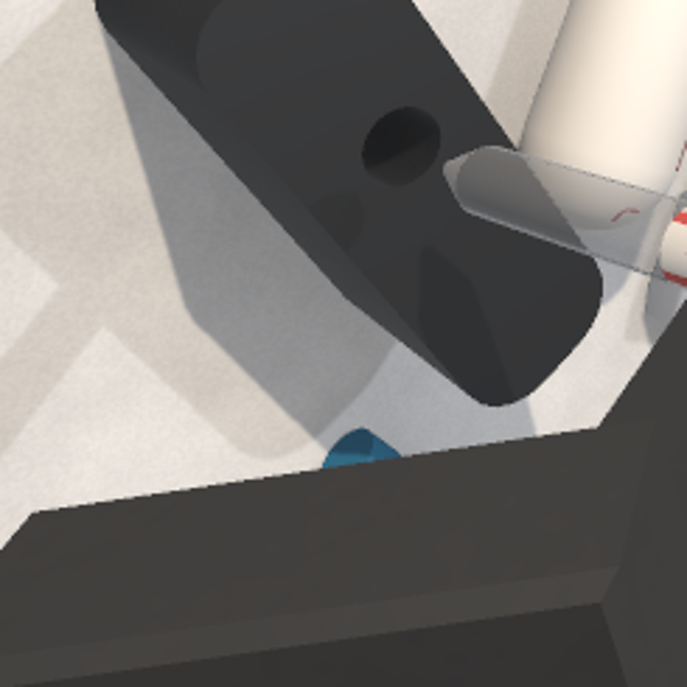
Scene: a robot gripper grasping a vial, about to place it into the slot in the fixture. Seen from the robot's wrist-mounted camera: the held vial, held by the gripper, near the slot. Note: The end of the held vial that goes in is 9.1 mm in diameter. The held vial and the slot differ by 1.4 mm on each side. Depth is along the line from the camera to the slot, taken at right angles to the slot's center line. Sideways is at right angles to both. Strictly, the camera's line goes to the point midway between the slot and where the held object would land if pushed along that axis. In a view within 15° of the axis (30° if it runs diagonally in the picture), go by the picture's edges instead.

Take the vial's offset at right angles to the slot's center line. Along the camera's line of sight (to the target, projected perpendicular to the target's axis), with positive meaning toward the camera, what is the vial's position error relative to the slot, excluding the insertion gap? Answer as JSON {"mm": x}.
{"mm": 1.5}
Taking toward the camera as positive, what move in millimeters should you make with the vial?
-1.5 mm
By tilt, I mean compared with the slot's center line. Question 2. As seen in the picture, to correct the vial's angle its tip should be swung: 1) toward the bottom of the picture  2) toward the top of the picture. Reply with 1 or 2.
2
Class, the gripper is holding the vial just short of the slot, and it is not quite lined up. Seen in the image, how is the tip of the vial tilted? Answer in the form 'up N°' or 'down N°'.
down 6°
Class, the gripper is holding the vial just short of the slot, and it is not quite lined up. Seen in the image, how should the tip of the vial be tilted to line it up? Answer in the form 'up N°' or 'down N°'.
up 6°
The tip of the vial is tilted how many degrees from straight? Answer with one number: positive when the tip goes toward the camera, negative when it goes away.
+2°
